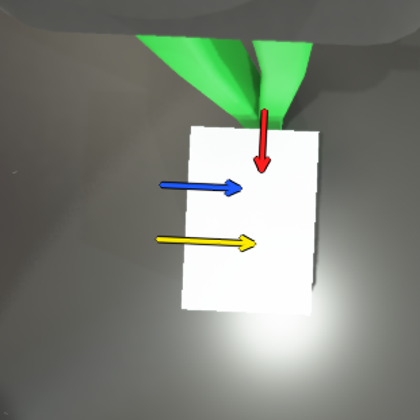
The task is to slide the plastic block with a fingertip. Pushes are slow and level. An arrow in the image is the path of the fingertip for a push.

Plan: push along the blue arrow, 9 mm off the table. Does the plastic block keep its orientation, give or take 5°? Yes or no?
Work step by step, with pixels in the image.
The push goes from (161, 184) to (238, 188).
In the image, it goes mostly right.
The center of mass is at (257, 222).
The push's line passes above the center of mass.
Pushing right, above the center of mass, turns it clockwise.
Answer: No
